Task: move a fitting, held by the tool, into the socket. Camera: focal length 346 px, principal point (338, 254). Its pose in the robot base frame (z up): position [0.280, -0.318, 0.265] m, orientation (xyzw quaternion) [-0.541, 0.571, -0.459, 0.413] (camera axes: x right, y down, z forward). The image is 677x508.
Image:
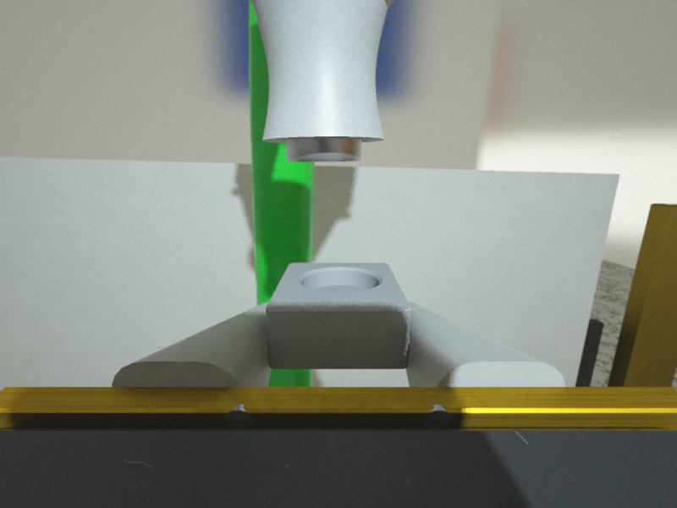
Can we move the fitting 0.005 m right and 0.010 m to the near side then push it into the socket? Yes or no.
Yes. It's already straight, so go ahead.
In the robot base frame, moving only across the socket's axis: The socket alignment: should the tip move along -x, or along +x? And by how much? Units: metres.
-x, 0.010 m
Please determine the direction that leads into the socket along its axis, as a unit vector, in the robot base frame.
[-0.01, -0.02, -1.00]
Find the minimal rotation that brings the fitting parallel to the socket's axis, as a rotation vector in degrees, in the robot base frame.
[1, 1, 0]
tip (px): (324, 161)
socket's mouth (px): (340, 278)
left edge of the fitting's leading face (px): (288, 162)
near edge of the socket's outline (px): (341, 291)
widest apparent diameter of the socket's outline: 78 px
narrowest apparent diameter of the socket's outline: 24 px
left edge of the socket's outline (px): (301, 278)
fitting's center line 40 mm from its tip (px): (321, 18)
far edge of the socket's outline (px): (339, 267)
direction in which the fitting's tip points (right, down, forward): [0.01, 0.97, 0.26]
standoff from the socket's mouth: 0.036 m
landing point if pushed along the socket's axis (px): (325, 269)
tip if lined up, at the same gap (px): (340, 160)
